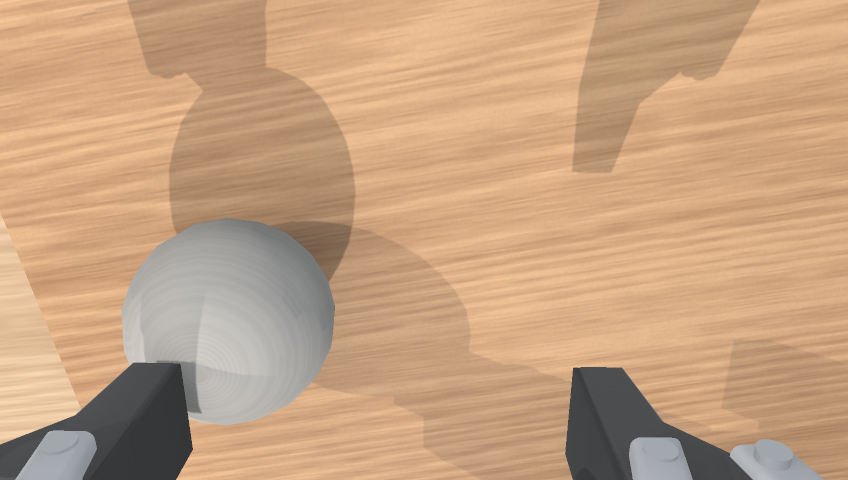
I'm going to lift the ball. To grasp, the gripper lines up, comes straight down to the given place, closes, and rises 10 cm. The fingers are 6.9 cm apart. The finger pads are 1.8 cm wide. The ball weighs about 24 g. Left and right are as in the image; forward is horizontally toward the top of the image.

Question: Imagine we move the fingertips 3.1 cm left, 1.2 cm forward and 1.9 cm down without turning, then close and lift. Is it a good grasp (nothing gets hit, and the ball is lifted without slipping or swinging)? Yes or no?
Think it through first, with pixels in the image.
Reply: Open fingertips: (61, 303) and (399, 306)
Their height above the table: 2.5 cm
Way in: clear.
The fingers overlap it by 1.7 cm from their tips.
Width at the pads: 4.1 cm
Once gripped, the pads press on it about 10° from head-on.
Weight: about 24 g
Center of mass: (233, 319), 0.5 cm horizontally from the middle of where it's gripped
The pads can hold that.
Answer: Yes

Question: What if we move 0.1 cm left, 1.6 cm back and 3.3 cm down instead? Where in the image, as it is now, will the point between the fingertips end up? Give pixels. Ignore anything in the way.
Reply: (387, 385)
